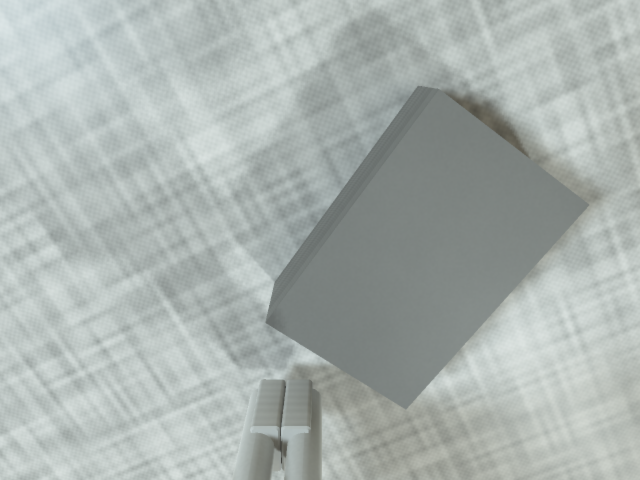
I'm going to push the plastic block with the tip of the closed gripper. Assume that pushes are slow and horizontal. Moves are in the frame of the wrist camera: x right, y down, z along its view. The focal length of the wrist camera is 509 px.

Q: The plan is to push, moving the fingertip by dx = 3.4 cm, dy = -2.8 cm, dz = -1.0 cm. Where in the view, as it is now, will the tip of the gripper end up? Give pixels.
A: (416, 301)

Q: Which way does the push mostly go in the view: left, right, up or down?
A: right

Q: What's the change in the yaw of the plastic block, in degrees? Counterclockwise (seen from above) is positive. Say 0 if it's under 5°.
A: 21

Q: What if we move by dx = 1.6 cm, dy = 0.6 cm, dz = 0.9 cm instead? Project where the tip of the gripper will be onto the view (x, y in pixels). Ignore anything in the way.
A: (341, 409)
